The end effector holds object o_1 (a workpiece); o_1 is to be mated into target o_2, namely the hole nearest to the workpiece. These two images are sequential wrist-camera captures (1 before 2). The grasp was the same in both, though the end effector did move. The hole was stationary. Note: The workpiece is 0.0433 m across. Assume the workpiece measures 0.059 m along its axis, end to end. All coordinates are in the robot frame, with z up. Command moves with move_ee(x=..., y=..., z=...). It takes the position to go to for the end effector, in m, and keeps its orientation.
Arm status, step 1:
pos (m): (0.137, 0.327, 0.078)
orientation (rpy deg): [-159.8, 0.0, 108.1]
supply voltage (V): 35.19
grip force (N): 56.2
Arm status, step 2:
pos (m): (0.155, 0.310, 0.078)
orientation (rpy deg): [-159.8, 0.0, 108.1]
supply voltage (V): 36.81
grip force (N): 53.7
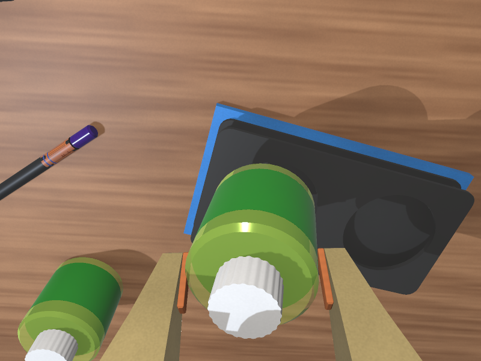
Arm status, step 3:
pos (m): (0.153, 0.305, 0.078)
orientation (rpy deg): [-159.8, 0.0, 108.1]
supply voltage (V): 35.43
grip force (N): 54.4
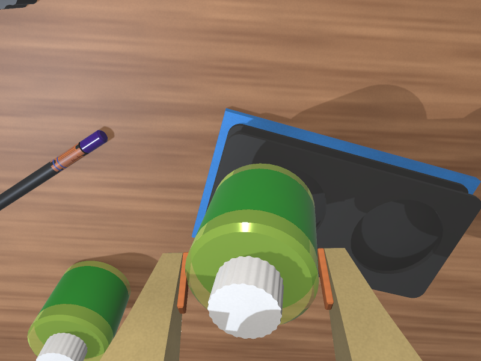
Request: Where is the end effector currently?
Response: (0.153, 0.305, 0.078)
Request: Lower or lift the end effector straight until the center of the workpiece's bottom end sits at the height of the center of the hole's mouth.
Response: move_ee(x=0.153, y=0.305, z=0.052)
